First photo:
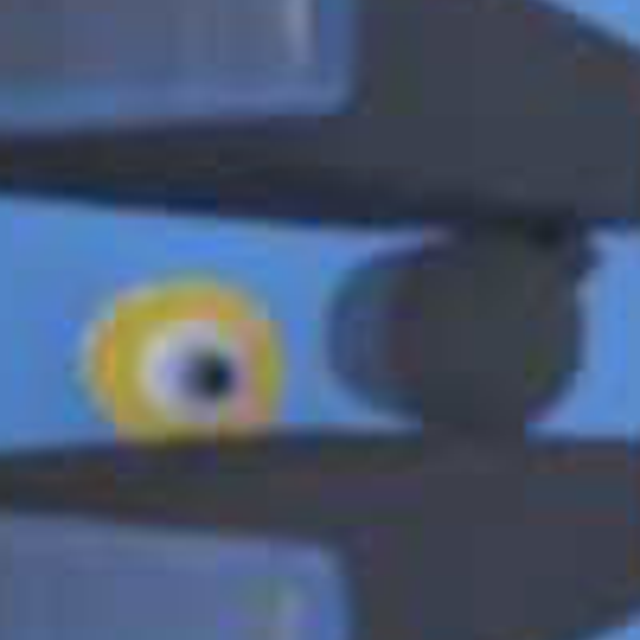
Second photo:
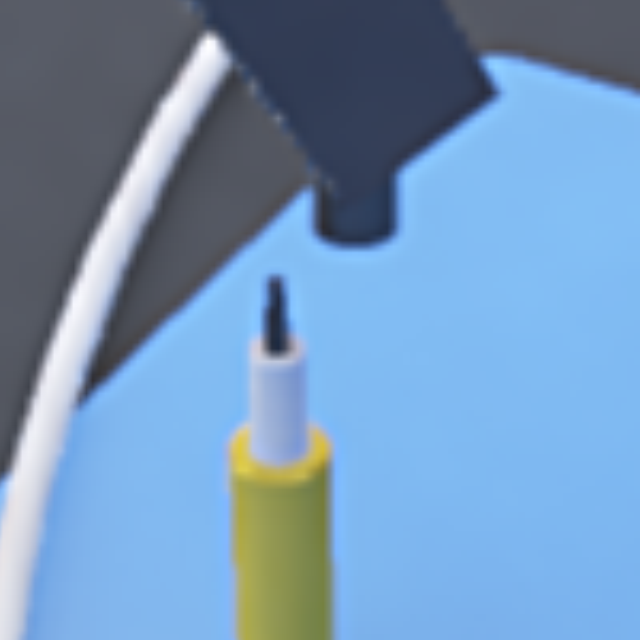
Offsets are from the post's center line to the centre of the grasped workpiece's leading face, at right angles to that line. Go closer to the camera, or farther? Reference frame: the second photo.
Closer.
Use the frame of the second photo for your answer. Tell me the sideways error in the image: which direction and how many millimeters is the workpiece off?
Right, 9.3 mm
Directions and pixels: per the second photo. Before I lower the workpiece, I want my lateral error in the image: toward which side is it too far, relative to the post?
The right.
